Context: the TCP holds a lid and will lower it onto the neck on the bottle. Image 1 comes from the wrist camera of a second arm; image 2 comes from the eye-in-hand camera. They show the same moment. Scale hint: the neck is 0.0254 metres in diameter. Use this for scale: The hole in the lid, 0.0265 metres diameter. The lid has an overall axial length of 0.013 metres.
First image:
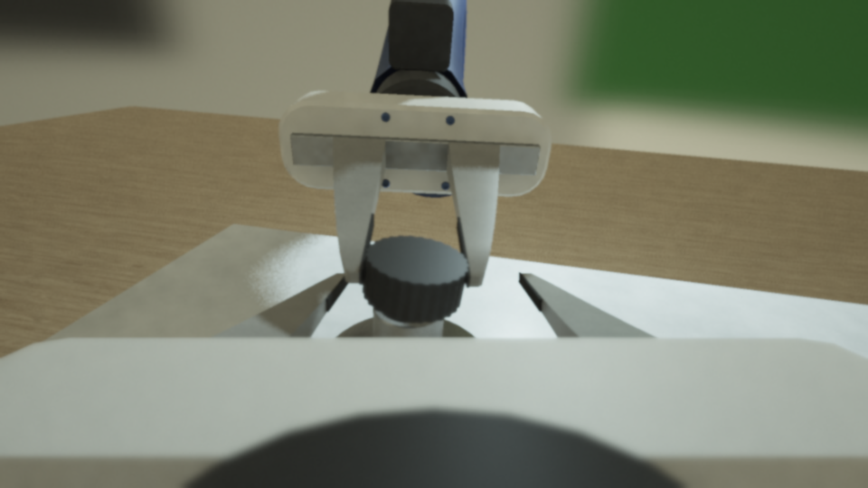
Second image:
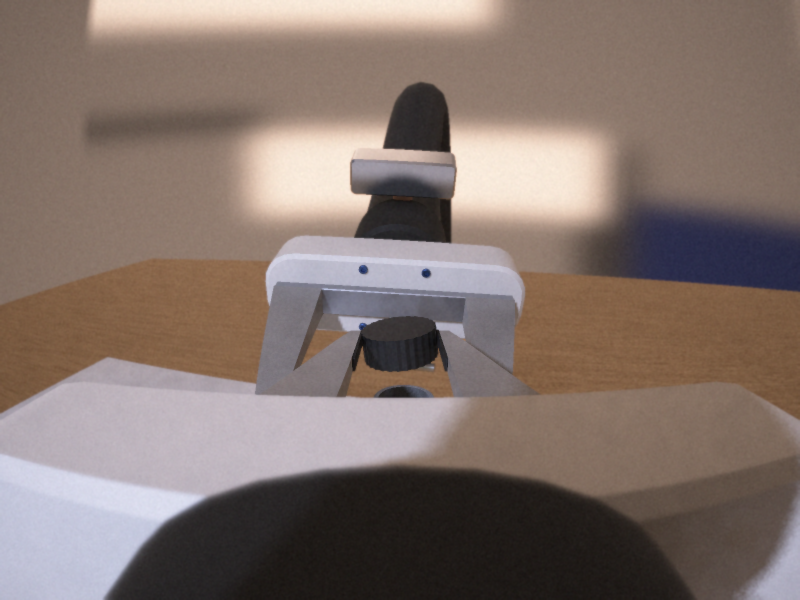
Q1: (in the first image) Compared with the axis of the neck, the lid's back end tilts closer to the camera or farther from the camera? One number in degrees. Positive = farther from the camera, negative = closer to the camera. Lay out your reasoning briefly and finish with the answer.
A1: If it were straight, the lid would be seen about 58° from end-on
It's seen about 58° from end-on
Its back end leans 58 - 58 = 0°
=> 0

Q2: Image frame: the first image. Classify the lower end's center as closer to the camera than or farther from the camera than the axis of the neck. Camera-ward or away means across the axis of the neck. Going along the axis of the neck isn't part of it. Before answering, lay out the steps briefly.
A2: The first image: lower end at (412, 293), neck at (408, 305)
The second image: lower end at (401, 356), neck at (403, 397)
Let g be the gap along the axis, d the offset away from the first image's camera, and s the offset to the right in the first image
s ≈ 1.0 mm
In the first image it looks 3.9 mm out along the axis: 0.83 g + 0.56 d = 3.9
In the second image it looks 17.5 mm out along the axis: 0.89 g - 0.46 d = 17.5
Solving: g = 13.2 mm, d = -12.6 mm
=> closer

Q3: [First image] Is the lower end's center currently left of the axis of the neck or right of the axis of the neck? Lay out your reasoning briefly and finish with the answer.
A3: Lower end at (412, 293), neck at (408, 305)
Gap along the axis ≈ 13.2 mm
Pushed straight on, it lands at (410, 327)
Its miss has a component of 2.9 px right
Scale that way ≈ 2.92 px/mm
Offset = 2.9 / 2.92 = 1.0 mm
=> right

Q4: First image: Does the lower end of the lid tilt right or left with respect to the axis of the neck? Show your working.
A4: Lower end at (412, 293)
10 mm back along its center line: (416, 265)
If it were straight, that would be at (413, 265)
The difference has a component of 3.4 px right
At about 3.27 px/mm, that's 3.4 / 3.27 = 1.0 mm
Its back end leans asin(1.0 / 10) = 6° that way, so its lower end points left
=> left
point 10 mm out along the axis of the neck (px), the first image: (409, 281)
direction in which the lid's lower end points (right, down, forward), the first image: [-0.16, 0.90, 0.42]
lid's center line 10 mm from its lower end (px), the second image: (399, 334)
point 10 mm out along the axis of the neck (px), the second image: (403, 375)
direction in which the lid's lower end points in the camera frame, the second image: [0.10, 0.96, 0.26]
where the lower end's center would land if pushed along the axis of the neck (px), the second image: (401, 384)

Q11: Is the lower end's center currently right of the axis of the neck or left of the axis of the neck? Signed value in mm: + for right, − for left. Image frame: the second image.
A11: -1.1

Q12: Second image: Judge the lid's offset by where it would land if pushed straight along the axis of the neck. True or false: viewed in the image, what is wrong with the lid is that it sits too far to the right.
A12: False
